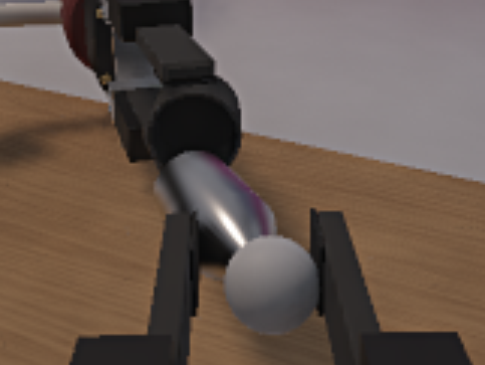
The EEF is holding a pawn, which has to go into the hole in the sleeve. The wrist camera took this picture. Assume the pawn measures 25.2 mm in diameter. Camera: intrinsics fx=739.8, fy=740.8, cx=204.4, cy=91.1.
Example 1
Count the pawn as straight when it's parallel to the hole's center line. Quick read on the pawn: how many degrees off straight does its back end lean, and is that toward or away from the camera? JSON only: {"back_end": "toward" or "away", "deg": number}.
{"back_end": "toward", "deg": 4}
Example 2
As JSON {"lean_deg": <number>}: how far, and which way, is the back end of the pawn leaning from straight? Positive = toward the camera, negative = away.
{"lean_deg": 4}
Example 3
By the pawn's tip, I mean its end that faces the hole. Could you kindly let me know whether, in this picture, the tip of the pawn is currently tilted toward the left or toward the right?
The tip is tilted toward the left.
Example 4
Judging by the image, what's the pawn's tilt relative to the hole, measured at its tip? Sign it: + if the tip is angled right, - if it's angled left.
-21°
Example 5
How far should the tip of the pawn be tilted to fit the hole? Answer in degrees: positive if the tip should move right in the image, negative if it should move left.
+21°
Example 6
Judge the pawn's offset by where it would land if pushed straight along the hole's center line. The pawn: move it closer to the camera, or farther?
Closer
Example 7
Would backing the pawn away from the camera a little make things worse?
Yes
